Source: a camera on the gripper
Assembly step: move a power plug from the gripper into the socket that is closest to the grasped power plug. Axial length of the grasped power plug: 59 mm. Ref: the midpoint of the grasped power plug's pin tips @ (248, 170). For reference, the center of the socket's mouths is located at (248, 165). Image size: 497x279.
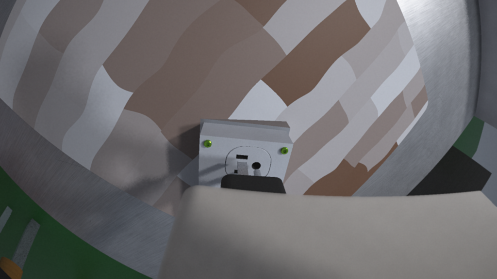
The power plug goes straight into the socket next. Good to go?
Yes. It's lined up and straight, so guide it straight in.
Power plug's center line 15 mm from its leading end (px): (250, 184)
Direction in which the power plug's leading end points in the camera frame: [-0.09, -0.44, 0.89]
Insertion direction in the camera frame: [-0.08, -0.44, 0.89]
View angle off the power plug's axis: 36°
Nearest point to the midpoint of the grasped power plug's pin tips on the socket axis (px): (248, 171)
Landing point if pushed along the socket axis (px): (247, 165)
